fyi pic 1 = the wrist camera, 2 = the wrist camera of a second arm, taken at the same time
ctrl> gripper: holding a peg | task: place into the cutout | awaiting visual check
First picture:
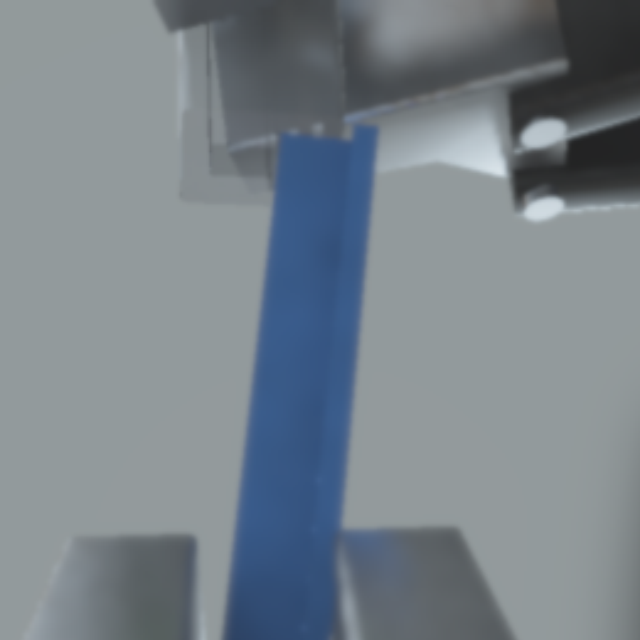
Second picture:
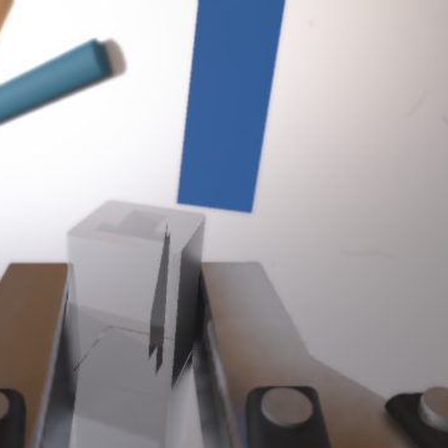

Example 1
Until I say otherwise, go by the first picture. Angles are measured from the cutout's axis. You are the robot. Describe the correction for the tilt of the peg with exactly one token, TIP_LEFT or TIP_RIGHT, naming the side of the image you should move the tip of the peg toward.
TIP_LEFT
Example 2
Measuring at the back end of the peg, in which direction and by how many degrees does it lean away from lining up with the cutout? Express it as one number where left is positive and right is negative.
+8°
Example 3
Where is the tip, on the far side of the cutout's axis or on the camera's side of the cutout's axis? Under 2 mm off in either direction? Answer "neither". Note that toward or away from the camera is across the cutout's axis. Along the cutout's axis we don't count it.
camera's side
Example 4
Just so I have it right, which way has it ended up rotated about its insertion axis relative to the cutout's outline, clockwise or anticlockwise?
Anticlockwise
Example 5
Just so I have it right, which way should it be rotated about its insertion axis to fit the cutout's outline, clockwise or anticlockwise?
Clockwise
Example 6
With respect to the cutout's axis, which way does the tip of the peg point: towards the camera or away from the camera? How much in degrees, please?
1° away
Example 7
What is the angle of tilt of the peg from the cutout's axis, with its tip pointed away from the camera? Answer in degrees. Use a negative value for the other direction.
1
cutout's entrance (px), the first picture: (258, 162)
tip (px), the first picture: (327, 152)
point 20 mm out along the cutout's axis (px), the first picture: (264, 362)
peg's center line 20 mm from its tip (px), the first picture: (304, 373)
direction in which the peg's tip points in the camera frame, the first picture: [0.09, -0.97, 0.23]
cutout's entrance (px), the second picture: (139, 223)
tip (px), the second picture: (217, 201)
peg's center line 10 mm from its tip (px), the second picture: (230, 105)
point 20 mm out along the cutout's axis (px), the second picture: (145, 50)
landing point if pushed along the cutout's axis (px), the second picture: (212, 251)
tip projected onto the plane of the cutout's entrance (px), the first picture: (325, 89)
